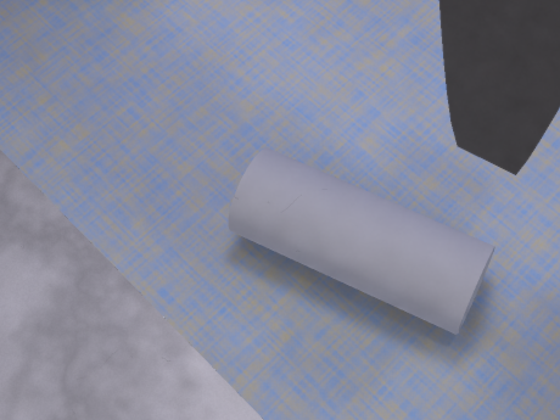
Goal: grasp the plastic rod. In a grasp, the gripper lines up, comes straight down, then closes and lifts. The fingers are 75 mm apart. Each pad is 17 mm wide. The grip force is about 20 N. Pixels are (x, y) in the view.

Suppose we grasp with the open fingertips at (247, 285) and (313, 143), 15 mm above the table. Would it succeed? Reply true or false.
true
